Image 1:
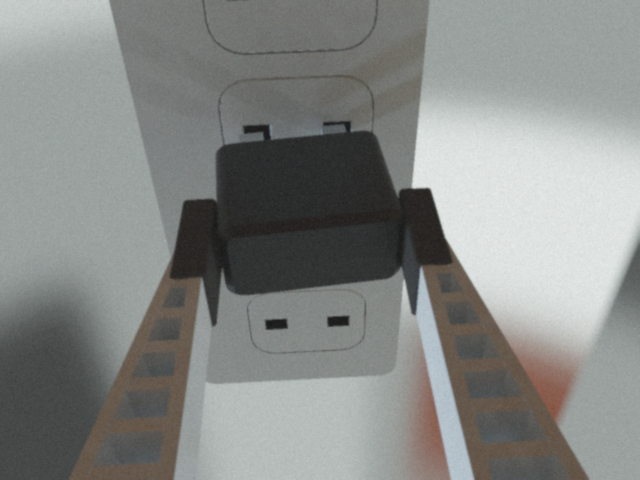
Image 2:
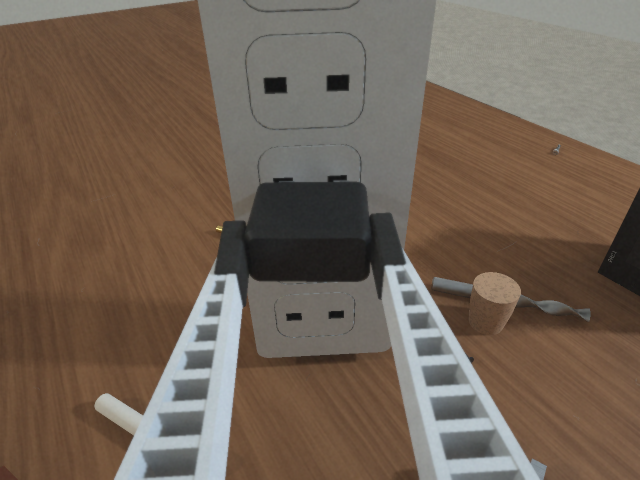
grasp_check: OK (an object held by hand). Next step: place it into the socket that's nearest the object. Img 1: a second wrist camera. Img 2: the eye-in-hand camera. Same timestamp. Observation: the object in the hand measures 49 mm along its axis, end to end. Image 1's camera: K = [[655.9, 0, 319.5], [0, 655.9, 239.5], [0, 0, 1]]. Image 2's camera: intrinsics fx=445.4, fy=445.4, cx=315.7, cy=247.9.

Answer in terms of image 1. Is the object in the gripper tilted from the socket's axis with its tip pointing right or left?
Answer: left

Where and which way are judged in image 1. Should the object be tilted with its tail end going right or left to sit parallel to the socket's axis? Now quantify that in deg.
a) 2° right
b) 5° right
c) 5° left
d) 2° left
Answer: c

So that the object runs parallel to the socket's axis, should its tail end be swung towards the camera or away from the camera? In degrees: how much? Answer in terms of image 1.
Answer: towards, 1°

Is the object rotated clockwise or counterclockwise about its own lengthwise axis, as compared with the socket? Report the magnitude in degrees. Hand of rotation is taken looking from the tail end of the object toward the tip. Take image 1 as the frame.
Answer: 0°

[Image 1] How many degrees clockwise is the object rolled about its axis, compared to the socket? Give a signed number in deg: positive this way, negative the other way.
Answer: 0

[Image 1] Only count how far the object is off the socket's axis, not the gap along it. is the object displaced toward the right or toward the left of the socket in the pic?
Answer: toward the left
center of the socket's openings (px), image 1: (297, 132)
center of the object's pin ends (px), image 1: (292, 134)
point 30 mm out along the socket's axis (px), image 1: (300, 200)
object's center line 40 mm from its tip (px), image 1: (309, 233)
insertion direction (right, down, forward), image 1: [-0.05, -0.67, 0.74]
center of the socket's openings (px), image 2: (310, 182)
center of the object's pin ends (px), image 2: (314, 184)
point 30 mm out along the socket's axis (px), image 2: (313, 225)
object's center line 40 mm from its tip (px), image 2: (309, 244)
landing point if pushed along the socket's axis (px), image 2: (314, 182)
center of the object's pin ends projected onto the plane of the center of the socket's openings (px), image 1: (292, 131)

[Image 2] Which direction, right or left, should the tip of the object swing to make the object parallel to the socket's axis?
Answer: left
